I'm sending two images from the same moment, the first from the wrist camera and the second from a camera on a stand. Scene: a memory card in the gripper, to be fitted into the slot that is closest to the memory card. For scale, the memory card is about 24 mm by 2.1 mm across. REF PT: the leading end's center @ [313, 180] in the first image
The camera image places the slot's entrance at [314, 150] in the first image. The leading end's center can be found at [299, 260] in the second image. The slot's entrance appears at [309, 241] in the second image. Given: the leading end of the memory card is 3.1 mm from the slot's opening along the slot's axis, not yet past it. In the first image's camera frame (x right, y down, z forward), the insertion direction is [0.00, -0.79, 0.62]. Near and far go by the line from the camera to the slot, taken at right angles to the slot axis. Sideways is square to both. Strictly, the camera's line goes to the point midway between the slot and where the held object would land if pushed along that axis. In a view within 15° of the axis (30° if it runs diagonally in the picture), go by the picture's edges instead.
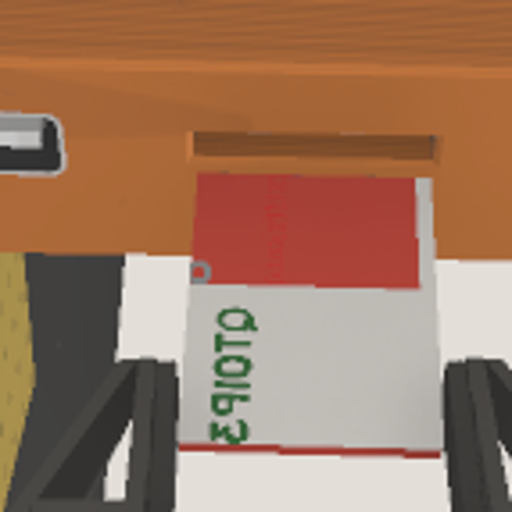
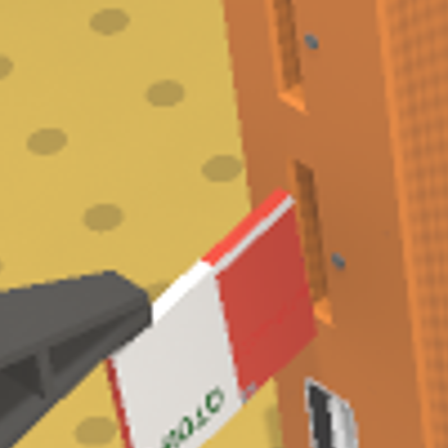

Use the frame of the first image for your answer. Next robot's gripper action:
Tilt the memory card's back end 2° right and 5° closer to the camera, pivoting on its leading end. Shift the memory card 1.4 mm closer to the camera. Then slide it straight in.
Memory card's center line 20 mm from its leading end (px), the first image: [311, 340]
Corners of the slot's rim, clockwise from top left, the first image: [192, 135], [437, 140], [433, 164], [193, 159]
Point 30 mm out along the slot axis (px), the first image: [322, 378]
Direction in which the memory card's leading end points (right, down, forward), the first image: [0.03, -0.84, 0.54]
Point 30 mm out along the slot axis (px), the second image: [127, 379]
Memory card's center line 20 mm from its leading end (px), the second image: [190, 362]
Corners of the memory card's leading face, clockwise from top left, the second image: [278, 186], [292, 193], [318, 333], [305, 326]
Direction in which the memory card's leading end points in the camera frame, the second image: [0.58, -0.58, 0.57]
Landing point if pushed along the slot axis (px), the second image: [317, 246]
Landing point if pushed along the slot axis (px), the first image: [313, 159]

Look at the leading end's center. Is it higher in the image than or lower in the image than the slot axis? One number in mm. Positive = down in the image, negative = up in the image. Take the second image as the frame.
1.1

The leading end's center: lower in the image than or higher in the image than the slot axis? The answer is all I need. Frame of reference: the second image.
Lower
